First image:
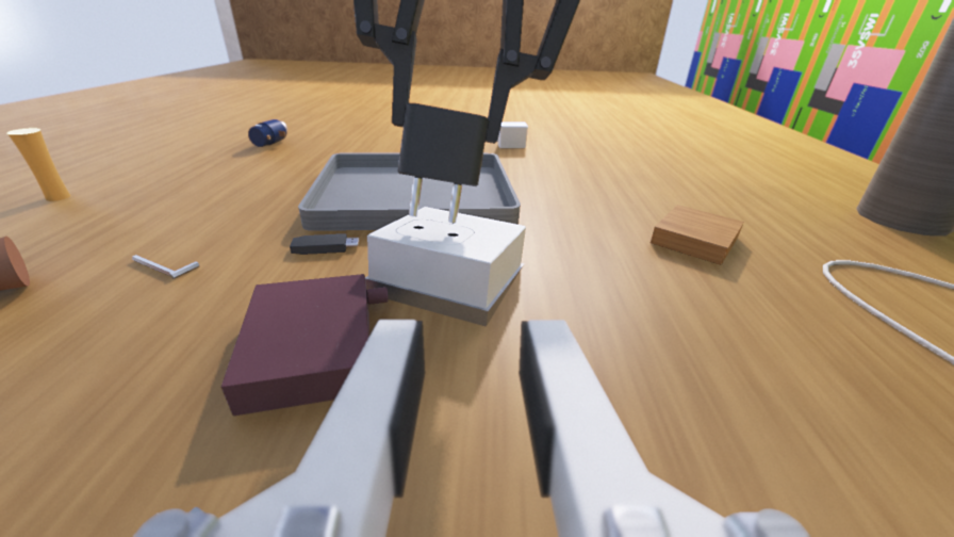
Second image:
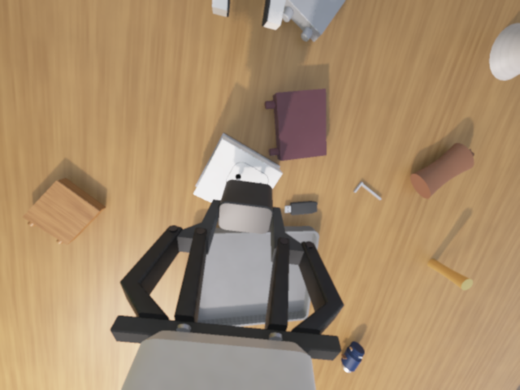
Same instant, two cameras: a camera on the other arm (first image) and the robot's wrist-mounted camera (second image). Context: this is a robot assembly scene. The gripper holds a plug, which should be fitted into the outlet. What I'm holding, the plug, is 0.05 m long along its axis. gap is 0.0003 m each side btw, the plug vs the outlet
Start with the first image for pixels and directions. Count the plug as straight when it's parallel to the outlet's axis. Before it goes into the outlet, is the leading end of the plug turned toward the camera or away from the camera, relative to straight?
toward
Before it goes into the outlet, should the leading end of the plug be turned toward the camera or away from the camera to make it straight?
away
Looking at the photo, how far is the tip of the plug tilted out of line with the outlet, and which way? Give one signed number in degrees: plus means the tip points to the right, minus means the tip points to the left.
-6°
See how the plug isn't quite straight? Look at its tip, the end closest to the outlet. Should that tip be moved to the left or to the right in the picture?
Right
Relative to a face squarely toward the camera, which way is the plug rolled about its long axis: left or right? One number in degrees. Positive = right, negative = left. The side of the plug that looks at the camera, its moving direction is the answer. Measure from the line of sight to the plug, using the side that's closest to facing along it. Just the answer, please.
-1
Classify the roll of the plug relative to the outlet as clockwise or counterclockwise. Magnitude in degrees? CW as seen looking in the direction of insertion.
24° counterclockwise
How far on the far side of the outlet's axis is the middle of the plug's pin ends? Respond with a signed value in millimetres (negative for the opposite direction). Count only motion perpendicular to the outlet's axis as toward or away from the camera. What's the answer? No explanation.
-1.6
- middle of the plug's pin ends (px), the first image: (432, 220)
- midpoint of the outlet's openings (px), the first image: (435, 231)
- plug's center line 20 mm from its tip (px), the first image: (438, 178)
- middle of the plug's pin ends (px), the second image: (249, 182)
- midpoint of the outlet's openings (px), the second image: (247, 181)
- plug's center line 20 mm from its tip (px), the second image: (248, 195)
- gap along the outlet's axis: 6.1 mm
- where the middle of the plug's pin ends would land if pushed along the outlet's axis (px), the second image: (249, 180)
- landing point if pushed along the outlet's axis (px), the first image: (432, 231)
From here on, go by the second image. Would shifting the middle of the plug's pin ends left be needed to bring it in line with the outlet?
yes
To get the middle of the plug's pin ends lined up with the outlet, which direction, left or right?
left
